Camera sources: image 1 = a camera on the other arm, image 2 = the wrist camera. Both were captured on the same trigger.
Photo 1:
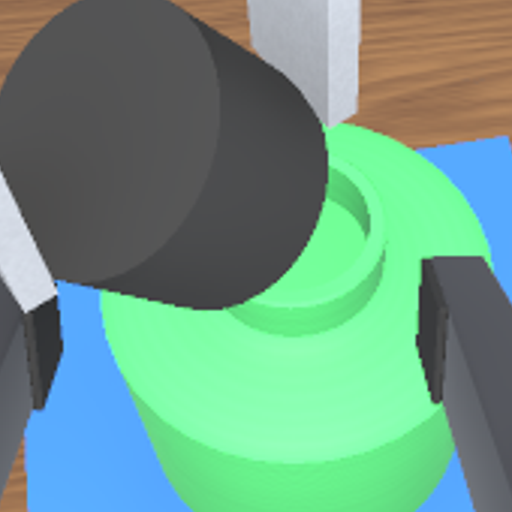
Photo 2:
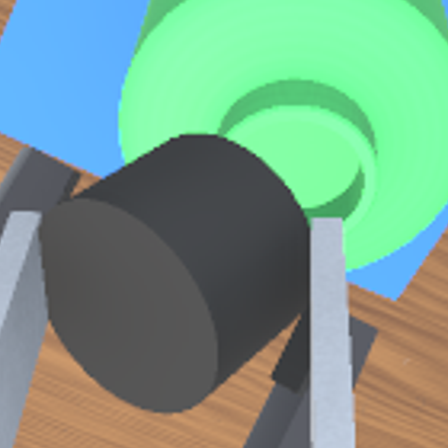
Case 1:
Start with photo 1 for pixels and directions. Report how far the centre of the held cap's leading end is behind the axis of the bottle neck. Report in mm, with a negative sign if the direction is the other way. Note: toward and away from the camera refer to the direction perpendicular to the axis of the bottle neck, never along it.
-4
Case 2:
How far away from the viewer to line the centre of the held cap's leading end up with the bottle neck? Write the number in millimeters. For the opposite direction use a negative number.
4
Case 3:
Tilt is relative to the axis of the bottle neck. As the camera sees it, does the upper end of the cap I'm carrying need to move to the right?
Yes
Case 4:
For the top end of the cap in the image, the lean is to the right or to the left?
left
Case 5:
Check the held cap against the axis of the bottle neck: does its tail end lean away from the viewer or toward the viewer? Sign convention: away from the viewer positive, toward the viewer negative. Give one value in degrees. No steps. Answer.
-15
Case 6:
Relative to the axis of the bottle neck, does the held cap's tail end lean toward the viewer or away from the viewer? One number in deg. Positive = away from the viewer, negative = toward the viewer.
-15
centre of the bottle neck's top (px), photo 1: [292, 222]
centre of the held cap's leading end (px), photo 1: [216, 184]
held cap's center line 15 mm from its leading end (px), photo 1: [138, 152]
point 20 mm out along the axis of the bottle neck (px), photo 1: [286, 130]
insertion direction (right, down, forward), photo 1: [0.05, 0.48, 0.88]
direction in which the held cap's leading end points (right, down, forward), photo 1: [0.50, 0.14, 0.85]
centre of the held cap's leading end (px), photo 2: [225, 234]
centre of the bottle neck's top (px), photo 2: [295, 181]
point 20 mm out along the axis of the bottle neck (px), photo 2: [294, 258]
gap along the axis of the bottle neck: 16 mm
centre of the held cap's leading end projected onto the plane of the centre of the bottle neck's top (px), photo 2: [231, 174]
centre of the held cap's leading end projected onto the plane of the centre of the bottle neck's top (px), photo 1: [228, 253]
